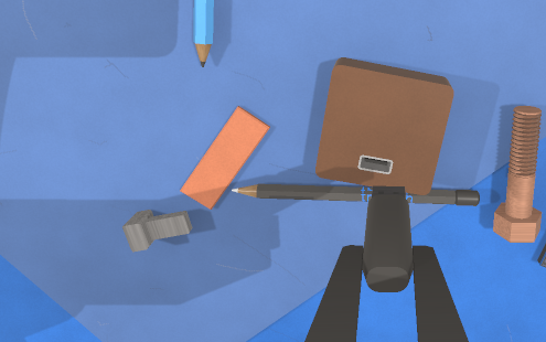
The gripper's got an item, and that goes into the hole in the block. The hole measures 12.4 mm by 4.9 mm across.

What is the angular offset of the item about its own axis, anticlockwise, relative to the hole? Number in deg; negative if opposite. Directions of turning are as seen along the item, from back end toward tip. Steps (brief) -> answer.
Across its tip, its midline runs from [372, 191] to [404, 191]
Matched to the hole, that would run from [372, 188] to [404, 194]
So it's rolled about 11° anticlockwise
Final answer: +11
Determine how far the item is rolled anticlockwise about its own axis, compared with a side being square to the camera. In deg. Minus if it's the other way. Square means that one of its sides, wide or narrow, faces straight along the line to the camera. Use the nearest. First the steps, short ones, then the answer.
Across its tip, its midline runs from [372, 191] to [404, 191]
Square to the camera, that would run from [372, 191] to [404, 191]
So it's rolled about 0°
Final answer: 0
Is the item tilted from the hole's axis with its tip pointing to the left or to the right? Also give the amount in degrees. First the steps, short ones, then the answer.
Tip at [388, 191]
50 mm back along its center line: [387, 274]
If it were straight, that would be at [391, 273]
The difference has a component of 3.8 px to the left
At about 3.68 px/mm, that's 3.8 / 3.68 = 1.0 mm
Its back end leans asin(1.0 / 50) = 1° that way, so its tip points to the right
Final answer: right, 1 degree
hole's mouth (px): [375, 164]
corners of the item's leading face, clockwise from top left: [372, 185], [405, 186], [404, 197], [372, 196]
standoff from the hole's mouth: 25.7 mm
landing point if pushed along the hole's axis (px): [387, 163]
